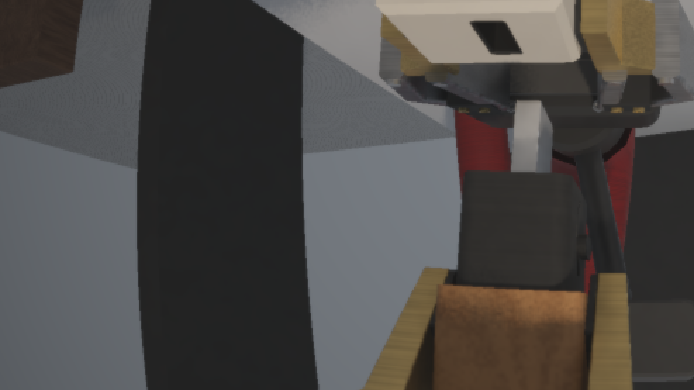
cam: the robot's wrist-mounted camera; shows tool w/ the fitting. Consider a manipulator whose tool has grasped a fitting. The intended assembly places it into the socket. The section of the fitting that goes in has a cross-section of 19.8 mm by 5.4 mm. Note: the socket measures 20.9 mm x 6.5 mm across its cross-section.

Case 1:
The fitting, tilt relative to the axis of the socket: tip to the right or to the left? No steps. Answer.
Right

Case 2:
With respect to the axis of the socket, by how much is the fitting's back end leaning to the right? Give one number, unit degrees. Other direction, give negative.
-2

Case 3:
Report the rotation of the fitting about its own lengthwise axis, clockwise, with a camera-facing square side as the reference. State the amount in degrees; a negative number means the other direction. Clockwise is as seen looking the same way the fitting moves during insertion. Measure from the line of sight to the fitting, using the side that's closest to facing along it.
-10

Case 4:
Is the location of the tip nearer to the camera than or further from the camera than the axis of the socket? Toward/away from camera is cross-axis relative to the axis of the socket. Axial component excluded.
Further

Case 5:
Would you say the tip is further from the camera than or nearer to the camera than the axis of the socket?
Further

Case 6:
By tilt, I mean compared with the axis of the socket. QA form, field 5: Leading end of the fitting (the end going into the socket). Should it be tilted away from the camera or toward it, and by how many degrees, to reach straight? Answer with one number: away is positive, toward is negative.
-4°

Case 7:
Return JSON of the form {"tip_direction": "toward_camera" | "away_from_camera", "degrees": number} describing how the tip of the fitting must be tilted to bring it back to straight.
{"tip_direction": "toward_camera", "degrees": 4}

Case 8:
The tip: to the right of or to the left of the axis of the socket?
Right

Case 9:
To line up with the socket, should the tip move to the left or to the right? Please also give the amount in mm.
Left, 9.3 mm

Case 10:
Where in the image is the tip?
(535, 114)

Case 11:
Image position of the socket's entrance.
(497, 38)

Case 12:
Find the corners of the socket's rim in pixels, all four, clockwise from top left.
(471, 21), (502, 21), (520, 53), (493, 53)

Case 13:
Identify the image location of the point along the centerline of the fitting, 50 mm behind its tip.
(524, 339)

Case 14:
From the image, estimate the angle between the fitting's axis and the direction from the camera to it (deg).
73°

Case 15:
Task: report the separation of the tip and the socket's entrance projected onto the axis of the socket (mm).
14.4 mm

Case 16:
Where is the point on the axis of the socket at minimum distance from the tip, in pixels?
(493, 102)

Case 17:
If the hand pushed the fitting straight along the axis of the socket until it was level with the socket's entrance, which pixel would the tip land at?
(537, 53)
